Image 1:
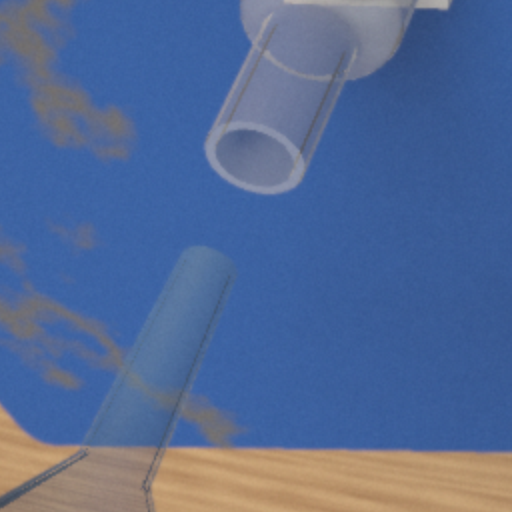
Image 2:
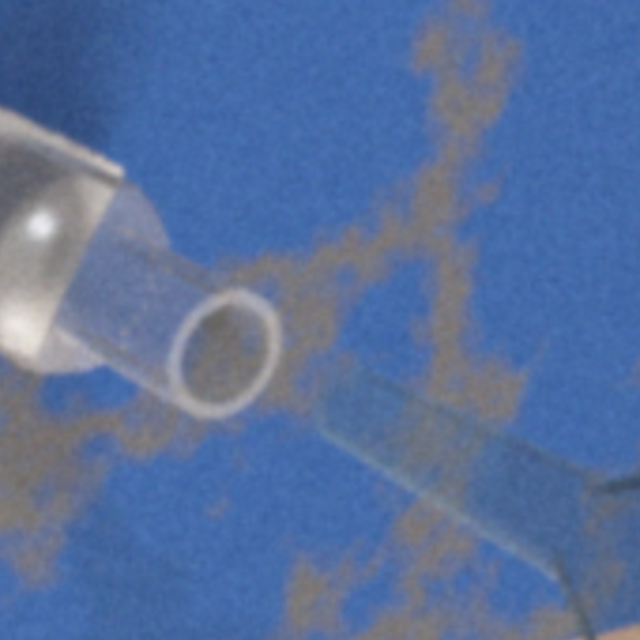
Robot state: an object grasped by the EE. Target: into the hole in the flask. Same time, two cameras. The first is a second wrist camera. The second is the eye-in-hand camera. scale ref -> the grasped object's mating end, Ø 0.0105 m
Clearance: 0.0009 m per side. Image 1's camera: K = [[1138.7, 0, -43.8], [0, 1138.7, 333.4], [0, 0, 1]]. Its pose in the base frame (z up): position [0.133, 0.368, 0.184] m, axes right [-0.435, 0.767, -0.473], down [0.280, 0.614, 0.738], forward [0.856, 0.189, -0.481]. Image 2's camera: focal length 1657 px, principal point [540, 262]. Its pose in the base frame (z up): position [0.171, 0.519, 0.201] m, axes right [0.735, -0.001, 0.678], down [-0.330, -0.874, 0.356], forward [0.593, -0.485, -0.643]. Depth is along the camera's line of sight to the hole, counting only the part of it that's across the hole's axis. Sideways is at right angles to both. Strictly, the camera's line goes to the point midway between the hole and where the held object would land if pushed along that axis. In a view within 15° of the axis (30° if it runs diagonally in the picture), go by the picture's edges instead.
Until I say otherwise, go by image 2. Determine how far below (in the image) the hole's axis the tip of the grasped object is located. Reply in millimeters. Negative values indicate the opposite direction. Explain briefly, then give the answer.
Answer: Tip at [344, 401], hole at [226, 354]
Gap along the axis ≈ 19.8 mm
Pushed straight in, it lands at [232, 341]
Its miss has a component of 14.3 px toward the top of the picture
Scale that way ≈ 8.91 px/mm
Offset = 14.3 / 8.91 = 1.6 mm
So: -1.6
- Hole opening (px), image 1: [254, 158]
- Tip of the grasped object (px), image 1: [209, 265]
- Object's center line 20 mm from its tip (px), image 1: [157, 376]
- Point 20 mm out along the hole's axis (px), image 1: [207, 259]
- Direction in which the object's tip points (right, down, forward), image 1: [0.45, -0.79, 0.42]
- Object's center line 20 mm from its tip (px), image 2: [474, 470]
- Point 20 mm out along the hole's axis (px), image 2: [338, 415]
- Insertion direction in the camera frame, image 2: [-0.71, -0.29, 0.64]
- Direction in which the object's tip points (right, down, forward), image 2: [-0.71, -0.29, 0.64]
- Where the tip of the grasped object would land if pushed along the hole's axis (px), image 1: [255, 166]
